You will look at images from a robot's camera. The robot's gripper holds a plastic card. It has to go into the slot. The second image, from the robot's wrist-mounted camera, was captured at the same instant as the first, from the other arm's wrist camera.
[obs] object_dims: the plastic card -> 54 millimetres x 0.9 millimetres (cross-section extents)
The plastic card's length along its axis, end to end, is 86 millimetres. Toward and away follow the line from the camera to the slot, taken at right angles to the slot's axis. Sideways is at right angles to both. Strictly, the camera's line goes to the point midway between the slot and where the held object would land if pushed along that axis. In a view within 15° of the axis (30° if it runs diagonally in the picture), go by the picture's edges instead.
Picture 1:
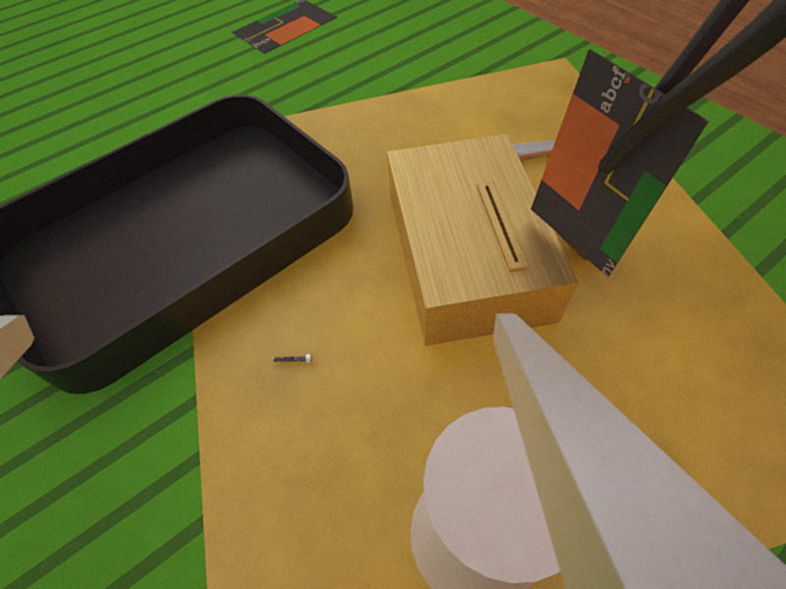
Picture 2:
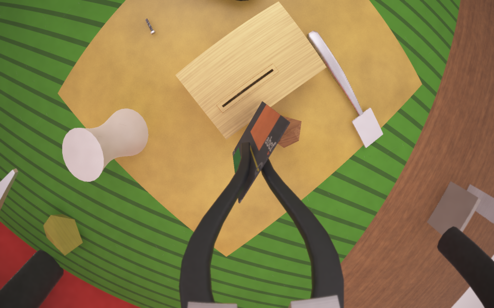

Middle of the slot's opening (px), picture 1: (500, 221)
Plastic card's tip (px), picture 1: (567, 241)
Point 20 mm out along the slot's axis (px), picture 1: (506, 193)
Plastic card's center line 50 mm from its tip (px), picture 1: (606, 162)
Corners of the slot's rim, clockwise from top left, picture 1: (485, 186), (488, 186), (518, 260), (514, 261)
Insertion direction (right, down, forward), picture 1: [0.04, 0.56, 0.83]
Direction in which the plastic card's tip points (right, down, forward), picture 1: [-0.03, 0.58, 0.81]
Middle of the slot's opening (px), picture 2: (247, 87)
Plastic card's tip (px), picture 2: (247, 127)
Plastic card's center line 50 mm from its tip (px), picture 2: (254, 144)
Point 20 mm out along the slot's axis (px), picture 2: (248, 88)
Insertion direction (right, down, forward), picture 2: [-0.04, -0.29, 0.96]
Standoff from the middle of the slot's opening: 2 mm
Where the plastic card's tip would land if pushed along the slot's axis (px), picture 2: (247, 127)
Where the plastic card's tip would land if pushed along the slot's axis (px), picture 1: (566, 243)
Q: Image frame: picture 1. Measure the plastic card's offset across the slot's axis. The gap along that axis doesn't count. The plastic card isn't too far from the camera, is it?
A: No, it isn't.
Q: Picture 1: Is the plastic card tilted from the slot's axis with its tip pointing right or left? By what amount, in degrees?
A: Left, 4°
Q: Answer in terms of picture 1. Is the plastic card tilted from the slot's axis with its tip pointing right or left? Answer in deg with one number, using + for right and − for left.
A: -4
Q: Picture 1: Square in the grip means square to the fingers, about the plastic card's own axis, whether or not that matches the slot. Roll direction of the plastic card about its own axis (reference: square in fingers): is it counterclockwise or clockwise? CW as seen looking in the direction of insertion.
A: Clockwise
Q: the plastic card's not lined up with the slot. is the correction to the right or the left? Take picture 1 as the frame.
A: to the left
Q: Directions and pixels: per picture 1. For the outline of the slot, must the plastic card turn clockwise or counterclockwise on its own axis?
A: Clockwise
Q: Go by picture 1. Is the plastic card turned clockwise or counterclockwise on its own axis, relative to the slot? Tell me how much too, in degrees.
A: Counterclockwise, 24°
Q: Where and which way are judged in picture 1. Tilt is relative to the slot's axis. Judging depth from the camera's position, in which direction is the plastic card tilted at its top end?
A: Away from the camera's position
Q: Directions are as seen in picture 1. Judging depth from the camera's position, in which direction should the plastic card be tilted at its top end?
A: Toward the camera's position
